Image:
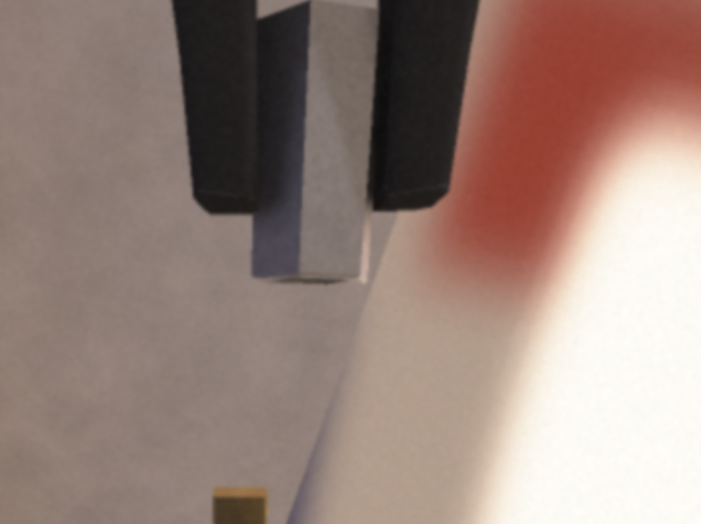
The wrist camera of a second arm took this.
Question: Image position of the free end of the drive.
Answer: (240, 491)
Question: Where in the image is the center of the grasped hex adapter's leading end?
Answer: (310, 281)
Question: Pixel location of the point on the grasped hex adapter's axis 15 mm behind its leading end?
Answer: (318, 114)
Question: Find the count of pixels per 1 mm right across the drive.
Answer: 8.5
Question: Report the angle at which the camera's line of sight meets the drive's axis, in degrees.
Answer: 79.5°
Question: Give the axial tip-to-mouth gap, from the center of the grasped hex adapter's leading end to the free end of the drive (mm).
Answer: 22 mm
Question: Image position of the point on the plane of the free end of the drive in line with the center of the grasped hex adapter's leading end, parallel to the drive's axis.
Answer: (303, 492)
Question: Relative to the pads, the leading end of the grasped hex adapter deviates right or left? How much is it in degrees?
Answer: Left, 2.3°
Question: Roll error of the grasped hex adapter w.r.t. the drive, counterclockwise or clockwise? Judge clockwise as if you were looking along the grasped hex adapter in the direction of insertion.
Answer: Counterclockwise
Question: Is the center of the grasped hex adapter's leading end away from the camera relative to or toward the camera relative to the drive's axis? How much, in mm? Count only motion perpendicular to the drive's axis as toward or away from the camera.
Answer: 0 mm
